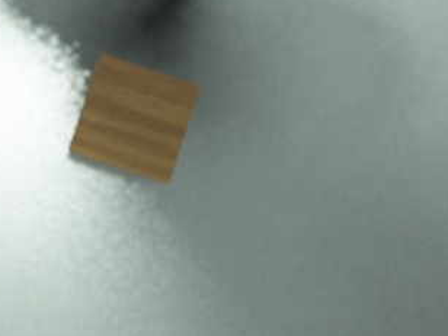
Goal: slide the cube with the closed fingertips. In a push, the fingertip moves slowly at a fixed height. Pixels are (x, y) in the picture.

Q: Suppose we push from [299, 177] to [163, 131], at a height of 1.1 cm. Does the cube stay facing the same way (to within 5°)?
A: Yes
